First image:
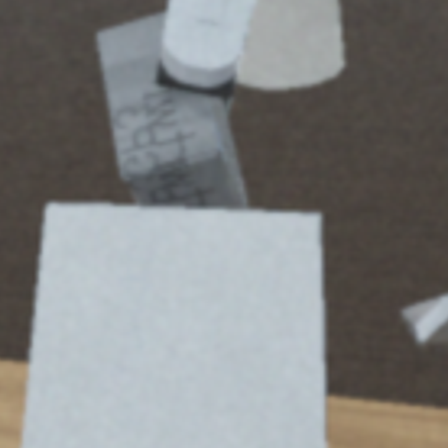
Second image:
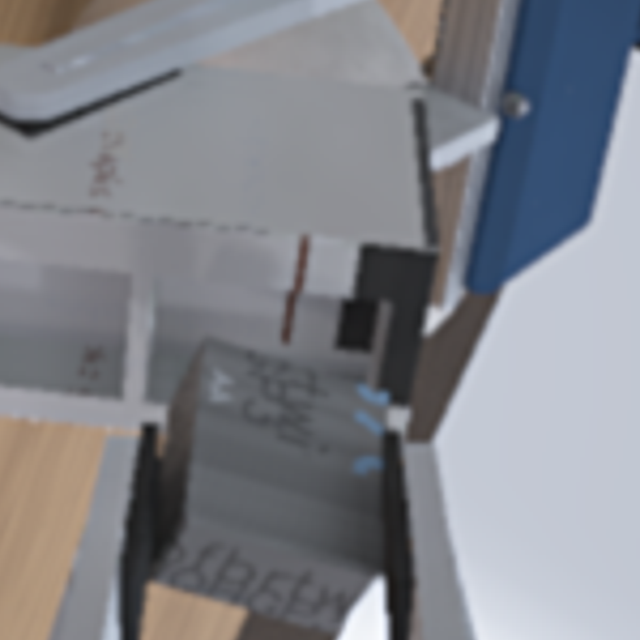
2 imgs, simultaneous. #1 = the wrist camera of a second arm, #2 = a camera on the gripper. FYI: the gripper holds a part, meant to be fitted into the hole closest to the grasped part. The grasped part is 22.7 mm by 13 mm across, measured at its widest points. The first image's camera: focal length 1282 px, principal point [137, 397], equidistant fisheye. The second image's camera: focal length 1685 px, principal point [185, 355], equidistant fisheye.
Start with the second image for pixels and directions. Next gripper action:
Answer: Swing the part's rear end 11° toward the viewer, pivoting on its leading end. Turn it 16° anticlockwise, as seen from its rear end. Shift the part 2.5 mm away from the viewer. Then guide it straight in.

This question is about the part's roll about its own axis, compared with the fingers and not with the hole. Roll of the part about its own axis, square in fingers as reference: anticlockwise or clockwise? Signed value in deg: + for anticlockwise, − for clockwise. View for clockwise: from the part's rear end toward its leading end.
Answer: -21
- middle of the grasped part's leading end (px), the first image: [192, 212]
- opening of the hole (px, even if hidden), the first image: [170, 291]
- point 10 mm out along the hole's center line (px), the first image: [172, 229]
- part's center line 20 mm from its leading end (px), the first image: [169, 101]
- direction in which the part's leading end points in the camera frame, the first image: [0.14, 0.88, -0.46]
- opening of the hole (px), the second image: [264, 354]
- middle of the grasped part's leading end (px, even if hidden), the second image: [277, 395]
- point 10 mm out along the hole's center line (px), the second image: [261, 402]
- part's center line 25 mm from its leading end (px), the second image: [264, 564]
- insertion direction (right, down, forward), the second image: [0.07, -0.58, 0.81]
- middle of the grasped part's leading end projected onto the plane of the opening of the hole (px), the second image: [280, 338]
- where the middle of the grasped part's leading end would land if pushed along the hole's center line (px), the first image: [190, 285]
